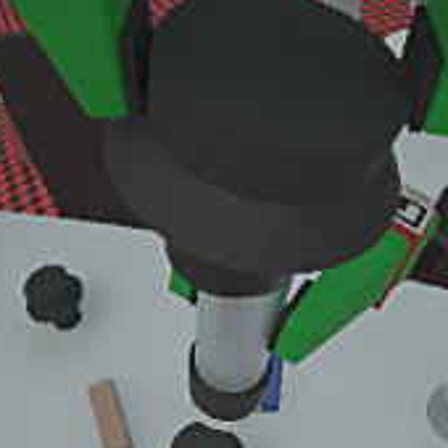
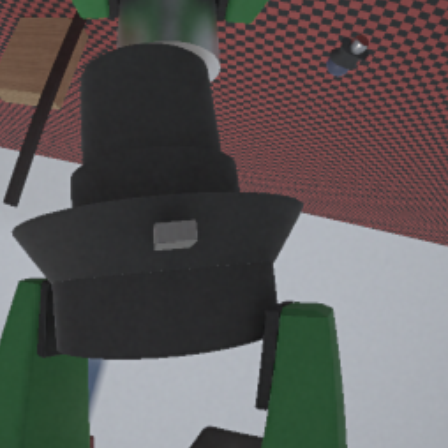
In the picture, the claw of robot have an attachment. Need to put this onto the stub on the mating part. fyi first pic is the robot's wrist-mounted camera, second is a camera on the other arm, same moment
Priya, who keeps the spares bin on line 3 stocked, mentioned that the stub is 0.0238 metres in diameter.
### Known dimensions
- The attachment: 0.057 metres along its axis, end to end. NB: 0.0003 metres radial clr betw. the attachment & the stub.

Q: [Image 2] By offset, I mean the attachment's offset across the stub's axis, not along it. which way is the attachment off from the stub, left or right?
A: left

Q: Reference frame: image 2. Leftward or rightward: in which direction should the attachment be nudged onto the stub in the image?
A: Rightward

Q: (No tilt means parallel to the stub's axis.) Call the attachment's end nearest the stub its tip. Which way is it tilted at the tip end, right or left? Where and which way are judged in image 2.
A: left

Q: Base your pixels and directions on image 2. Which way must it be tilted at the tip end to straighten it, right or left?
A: right

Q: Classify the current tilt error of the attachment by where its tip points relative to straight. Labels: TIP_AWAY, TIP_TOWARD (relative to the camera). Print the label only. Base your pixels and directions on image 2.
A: TIP_AWAY

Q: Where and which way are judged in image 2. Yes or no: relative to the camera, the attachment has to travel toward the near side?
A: Yes

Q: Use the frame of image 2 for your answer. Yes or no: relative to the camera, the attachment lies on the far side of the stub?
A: Yes
